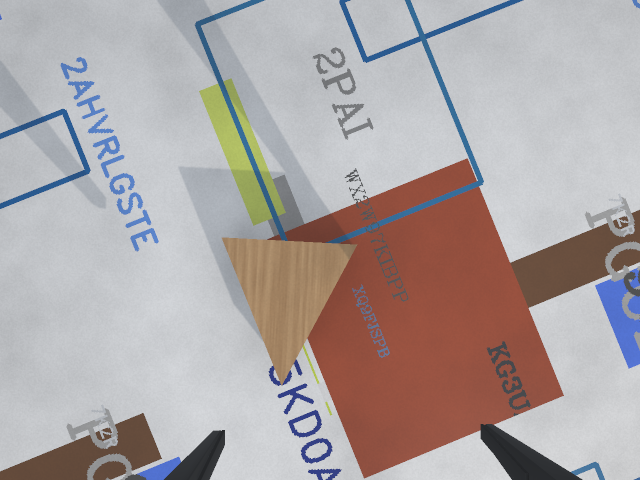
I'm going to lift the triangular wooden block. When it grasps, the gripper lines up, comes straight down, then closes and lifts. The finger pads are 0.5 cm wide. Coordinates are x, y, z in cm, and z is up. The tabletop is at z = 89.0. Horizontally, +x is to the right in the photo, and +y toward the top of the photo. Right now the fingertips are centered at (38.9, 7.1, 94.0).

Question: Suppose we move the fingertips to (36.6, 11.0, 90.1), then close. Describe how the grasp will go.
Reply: It's held firmly, and lifts cleanly.
